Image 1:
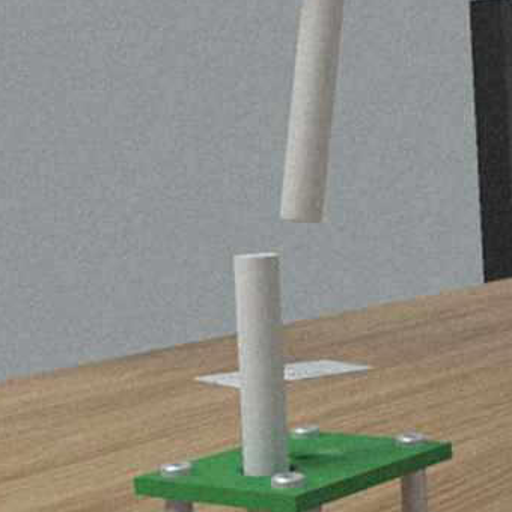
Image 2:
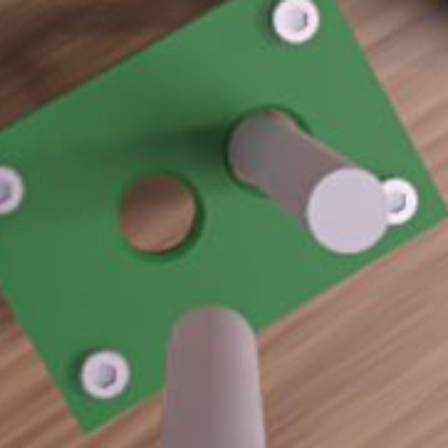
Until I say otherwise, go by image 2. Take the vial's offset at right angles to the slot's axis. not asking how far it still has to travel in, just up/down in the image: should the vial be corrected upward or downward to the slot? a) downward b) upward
b
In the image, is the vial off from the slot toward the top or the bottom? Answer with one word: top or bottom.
bottom
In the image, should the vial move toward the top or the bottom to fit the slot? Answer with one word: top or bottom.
top
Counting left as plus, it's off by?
1.1 mm
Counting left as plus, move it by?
-1.1 mm
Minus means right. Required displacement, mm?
-1.1 mm
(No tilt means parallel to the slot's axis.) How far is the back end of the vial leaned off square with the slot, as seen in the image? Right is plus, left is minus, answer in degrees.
-10°
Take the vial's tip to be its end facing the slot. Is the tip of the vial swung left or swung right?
It's swung right.
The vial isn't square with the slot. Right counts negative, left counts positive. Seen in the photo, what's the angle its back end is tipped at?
10°
